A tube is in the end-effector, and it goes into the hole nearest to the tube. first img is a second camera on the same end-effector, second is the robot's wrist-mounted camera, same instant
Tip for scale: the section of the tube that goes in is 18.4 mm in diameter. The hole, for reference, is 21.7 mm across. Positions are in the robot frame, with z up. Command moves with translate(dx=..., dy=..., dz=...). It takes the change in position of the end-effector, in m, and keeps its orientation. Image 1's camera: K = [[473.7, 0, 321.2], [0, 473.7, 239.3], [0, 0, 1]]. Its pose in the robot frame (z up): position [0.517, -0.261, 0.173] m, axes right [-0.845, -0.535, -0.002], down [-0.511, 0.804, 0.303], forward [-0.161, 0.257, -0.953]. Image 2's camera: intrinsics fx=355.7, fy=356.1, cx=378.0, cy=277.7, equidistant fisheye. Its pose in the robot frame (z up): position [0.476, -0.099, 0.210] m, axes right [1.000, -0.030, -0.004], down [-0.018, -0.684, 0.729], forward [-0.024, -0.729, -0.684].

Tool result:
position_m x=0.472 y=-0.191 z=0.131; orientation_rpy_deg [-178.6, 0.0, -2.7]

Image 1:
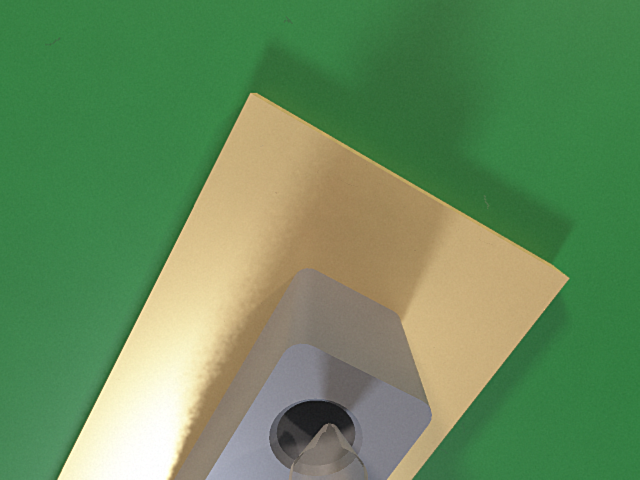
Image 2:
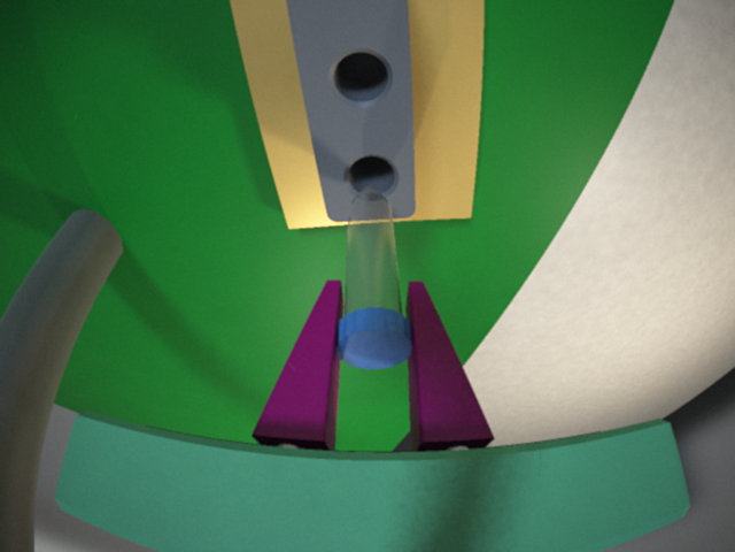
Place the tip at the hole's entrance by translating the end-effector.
translate(dx=0.001, dy=0.005, dz=-0.002)
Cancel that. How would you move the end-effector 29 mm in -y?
translate(dx=0.000, dy=-0.029, dz=0.000)
